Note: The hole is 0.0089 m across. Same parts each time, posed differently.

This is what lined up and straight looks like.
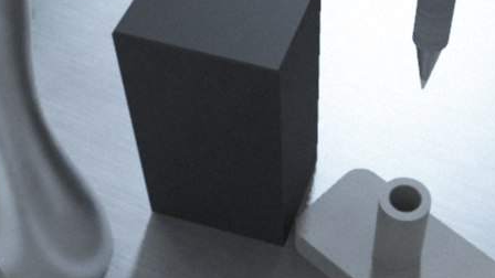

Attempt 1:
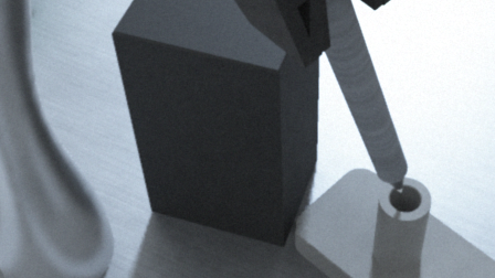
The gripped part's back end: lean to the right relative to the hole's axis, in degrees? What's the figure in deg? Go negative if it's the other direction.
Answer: -11
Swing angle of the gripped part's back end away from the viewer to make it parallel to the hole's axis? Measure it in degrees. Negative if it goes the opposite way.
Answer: 16
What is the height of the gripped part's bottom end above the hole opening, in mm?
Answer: 2.9 mm

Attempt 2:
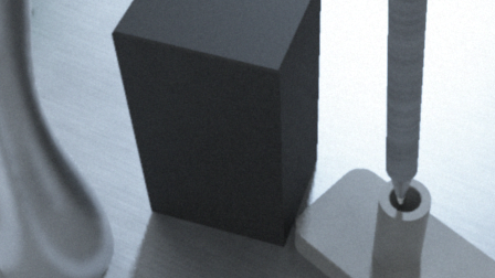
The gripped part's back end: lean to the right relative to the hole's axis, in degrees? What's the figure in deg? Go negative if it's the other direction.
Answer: -3
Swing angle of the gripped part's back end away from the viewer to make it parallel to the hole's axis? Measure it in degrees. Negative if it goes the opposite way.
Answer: 3
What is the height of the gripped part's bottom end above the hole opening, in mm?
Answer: 0.2 mm

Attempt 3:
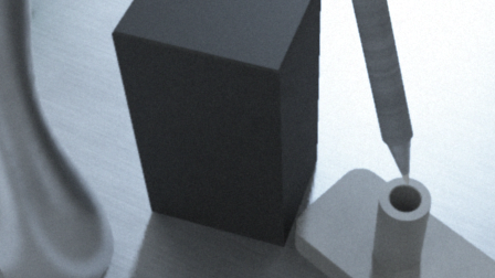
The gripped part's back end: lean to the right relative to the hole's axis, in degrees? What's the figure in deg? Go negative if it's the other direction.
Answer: -15
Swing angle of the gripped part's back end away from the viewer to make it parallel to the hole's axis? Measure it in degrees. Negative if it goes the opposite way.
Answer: -11
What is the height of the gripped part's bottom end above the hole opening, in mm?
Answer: 7.1 mm

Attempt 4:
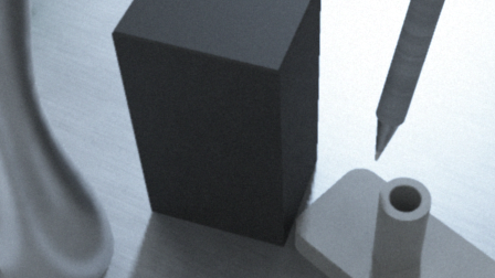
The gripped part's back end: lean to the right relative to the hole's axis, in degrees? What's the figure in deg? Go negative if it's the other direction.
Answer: 8
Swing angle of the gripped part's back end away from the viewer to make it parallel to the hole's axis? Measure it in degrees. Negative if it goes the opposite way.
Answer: -11
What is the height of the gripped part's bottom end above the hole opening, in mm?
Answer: 2.9 mm

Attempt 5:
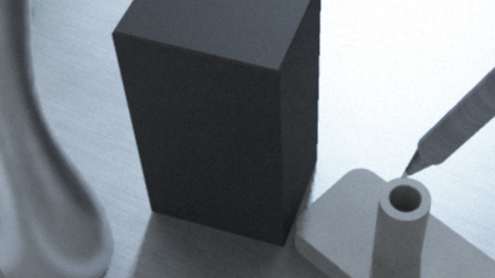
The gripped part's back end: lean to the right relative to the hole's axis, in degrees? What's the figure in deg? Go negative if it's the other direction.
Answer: 22
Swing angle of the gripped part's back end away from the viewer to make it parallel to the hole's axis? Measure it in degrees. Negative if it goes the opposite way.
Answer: 5
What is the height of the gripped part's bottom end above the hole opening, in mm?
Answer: 10.8 mm

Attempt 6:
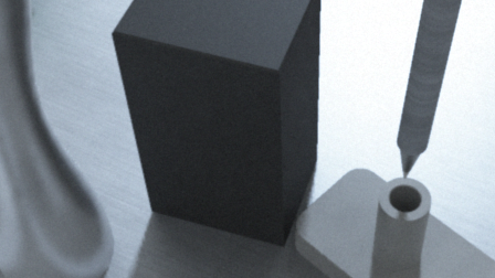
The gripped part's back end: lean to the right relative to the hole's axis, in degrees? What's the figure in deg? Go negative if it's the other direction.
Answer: 2
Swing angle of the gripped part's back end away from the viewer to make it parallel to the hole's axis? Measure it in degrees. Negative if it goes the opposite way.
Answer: 2
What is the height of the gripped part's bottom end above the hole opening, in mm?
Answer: 3.2 mm

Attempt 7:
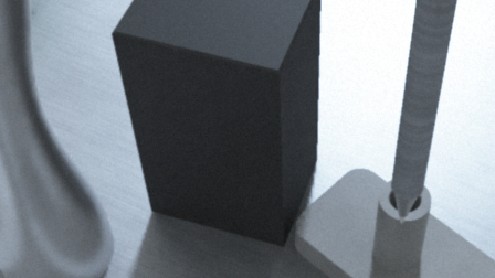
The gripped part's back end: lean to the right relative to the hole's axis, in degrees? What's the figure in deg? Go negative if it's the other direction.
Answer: 0
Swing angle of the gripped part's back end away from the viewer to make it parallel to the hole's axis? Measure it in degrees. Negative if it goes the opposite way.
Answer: 0
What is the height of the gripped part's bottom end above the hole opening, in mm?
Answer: 0.2 mm
